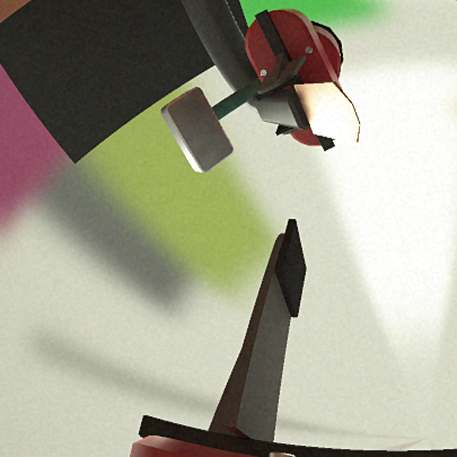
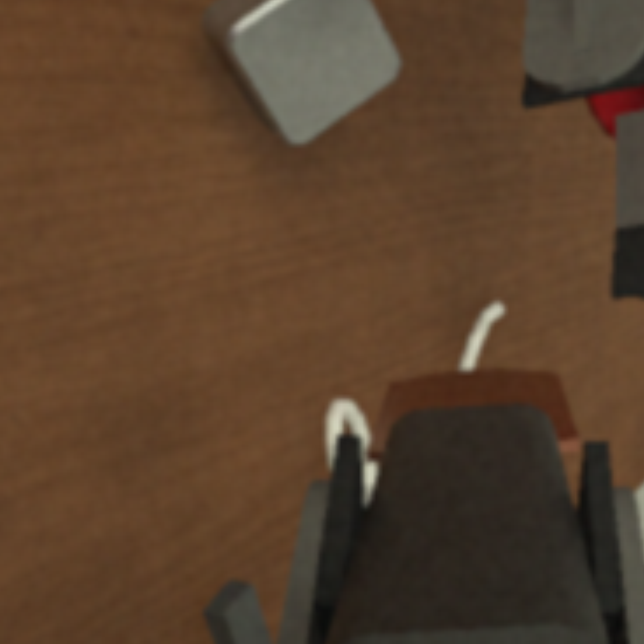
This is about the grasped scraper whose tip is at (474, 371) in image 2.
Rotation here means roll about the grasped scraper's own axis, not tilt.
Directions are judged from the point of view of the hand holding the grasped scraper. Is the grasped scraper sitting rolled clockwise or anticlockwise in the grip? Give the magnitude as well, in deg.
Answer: anticlockwise, 5°
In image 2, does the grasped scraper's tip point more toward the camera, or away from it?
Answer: away
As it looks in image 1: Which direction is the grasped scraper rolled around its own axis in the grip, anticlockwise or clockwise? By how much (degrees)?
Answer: clockwise, 5°
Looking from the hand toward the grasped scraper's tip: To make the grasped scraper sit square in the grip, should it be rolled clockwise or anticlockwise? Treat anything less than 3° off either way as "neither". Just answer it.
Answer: clockwise
